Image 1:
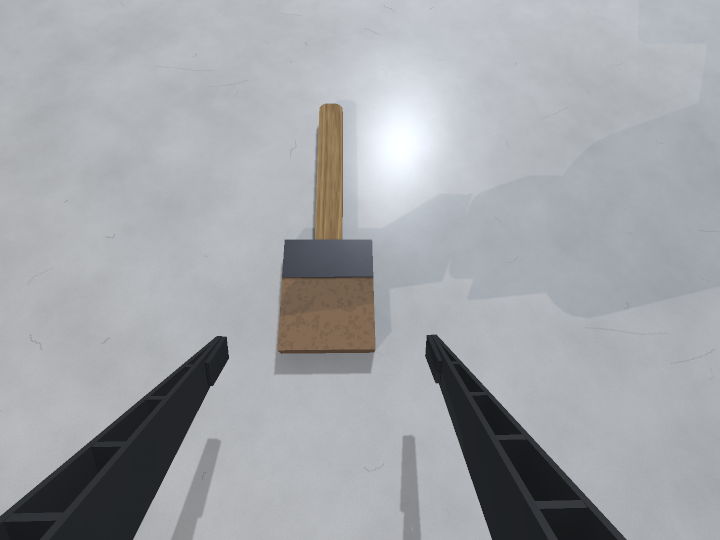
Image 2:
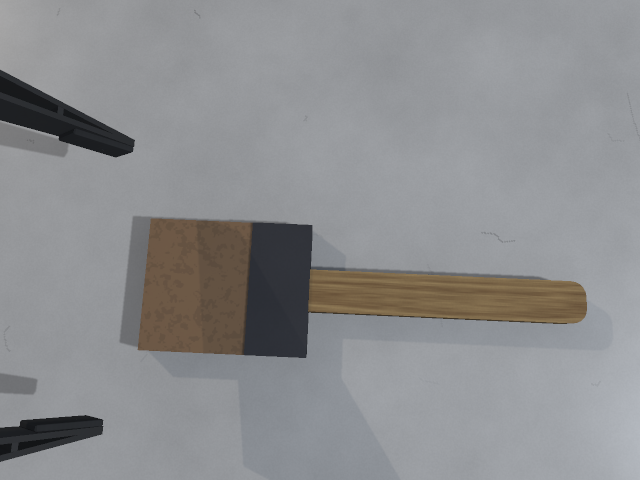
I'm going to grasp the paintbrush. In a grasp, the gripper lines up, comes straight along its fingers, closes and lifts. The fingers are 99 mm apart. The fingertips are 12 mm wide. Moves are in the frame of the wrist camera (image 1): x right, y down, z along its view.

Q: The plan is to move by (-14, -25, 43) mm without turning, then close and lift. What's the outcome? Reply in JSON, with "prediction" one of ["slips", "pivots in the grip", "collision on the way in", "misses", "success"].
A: {"prediction": "success"}

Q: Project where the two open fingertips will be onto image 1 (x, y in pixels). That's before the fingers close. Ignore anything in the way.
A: (230, 292) and (390, 291)

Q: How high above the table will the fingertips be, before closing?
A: 10 mm

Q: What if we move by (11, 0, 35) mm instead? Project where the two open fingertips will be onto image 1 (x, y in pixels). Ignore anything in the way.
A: (267, 334) and (432, 333)

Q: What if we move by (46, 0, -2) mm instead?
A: (319, 348) and (518, 346)
